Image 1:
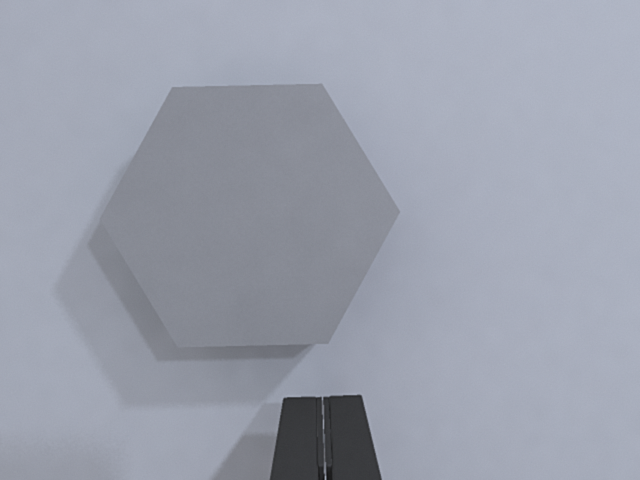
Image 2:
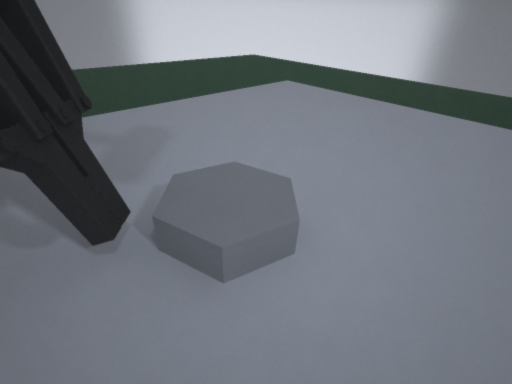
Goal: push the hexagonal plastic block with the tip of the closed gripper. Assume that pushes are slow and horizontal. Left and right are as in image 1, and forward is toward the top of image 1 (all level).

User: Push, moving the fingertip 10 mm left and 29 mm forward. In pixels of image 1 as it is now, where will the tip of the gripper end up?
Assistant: [281, 294]

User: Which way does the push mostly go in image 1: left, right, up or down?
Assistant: up

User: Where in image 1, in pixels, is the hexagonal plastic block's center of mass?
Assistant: [254, 217]

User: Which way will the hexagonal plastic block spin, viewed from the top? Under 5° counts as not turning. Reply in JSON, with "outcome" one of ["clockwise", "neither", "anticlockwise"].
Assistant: {"outcome": "neither"}

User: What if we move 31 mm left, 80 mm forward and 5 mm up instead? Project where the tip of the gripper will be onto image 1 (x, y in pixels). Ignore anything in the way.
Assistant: [188, 76]

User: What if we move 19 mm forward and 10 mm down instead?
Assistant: [322, 328]

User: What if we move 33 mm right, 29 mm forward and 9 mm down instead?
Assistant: [449, 289]

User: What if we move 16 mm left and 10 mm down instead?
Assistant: [261, 401]
